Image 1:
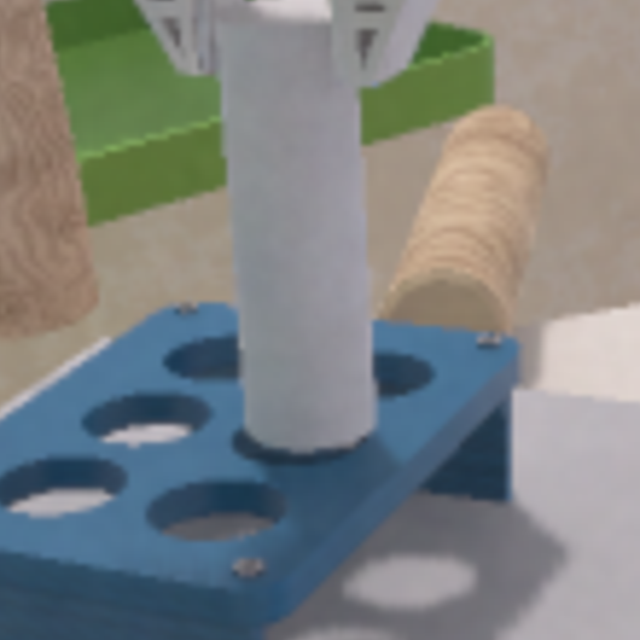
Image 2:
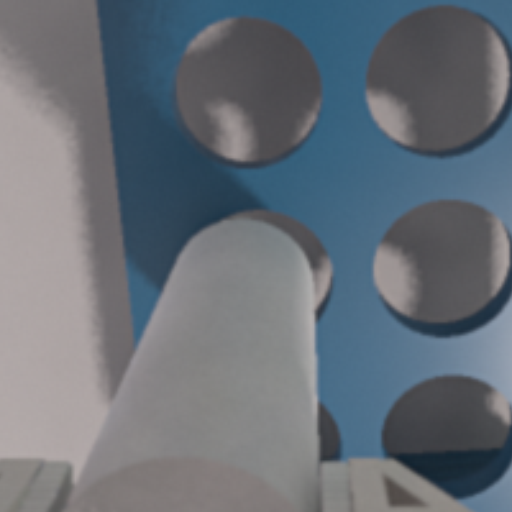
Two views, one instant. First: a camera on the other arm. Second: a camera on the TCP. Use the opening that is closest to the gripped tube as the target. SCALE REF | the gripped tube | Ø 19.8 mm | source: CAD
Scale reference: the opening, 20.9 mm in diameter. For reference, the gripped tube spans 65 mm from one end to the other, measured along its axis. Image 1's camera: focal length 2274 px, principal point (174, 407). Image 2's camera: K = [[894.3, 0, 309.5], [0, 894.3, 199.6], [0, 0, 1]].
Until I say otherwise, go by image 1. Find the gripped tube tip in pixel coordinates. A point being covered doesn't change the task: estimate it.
(311, 429)
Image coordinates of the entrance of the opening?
(298, 438)
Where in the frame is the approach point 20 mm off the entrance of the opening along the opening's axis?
(290, 316)
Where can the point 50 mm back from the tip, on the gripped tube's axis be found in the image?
(290, 111)
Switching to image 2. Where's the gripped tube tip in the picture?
(243, 284)
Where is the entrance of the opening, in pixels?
(260, 280)
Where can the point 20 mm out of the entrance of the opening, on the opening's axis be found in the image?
(252, 333)
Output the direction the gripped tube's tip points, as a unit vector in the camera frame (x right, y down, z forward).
[-0.01, -0.24, 0.97]
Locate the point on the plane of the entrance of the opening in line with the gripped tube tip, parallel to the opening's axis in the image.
(244, 280)
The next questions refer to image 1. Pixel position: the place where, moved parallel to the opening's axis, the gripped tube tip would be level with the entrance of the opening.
(311, 440)
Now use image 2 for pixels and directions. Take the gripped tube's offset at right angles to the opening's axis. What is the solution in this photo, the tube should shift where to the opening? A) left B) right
B
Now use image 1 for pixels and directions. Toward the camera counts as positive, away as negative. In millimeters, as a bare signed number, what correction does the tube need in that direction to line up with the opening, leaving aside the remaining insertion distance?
-1.2
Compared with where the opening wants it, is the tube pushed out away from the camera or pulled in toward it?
Pulled in
